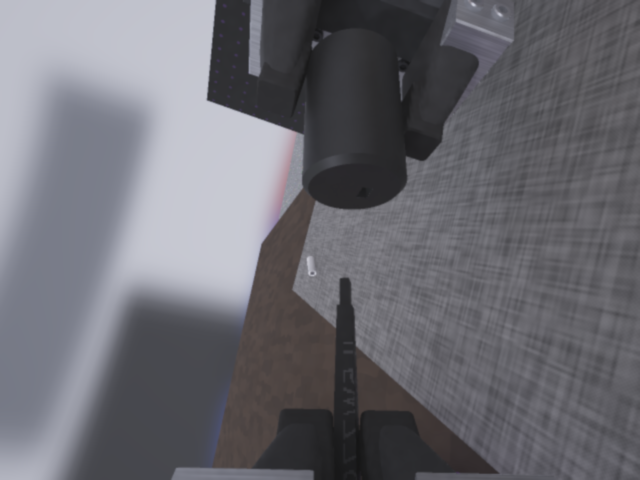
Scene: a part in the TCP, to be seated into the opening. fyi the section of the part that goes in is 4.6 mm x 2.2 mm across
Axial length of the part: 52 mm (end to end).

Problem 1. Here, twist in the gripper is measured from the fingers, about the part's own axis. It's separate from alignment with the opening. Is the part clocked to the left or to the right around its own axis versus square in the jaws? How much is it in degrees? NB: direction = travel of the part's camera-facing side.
Left, 11.6 degrees
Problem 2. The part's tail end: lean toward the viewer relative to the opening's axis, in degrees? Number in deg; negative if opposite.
0.0
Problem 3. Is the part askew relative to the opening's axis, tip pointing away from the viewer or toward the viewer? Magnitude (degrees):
0.0 degrees
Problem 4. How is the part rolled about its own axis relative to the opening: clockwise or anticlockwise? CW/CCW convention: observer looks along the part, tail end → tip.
Anticlockwise
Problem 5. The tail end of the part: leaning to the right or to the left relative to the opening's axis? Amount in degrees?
0.0 degrees
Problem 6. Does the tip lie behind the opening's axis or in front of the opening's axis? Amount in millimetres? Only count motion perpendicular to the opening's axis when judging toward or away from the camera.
In front, 1.8 mm
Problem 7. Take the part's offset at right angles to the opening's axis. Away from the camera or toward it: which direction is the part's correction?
Away from the camera.
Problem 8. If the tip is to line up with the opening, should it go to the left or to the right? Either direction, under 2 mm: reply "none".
Right
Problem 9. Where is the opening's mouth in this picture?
(364,193)
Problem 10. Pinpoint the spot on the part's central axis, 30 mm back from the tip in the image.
(346,420)
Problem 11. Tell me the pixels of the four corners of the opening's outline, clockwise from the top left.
(362,187), (372,188), (366,198), (356,197)
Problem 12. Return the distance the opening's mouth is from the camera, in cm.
9.7 cm
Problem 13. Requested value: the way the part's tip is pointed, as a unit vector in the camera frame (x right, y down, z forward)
[0.02, -0.93, 0.36]
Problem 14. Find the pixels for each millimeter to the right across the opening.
3.8
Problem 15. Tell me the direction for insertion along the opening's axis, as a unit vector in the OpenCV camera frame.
[0.02, -0.93, 0.36]
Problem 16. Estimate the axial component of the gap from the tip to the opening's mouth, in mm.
24.3 mm
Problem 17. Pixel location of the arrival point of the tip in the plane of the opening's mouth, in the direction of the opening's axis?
(345,190)
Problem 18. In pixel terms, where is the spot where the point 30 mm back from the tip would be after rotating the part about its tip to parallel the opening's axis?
(346,420)
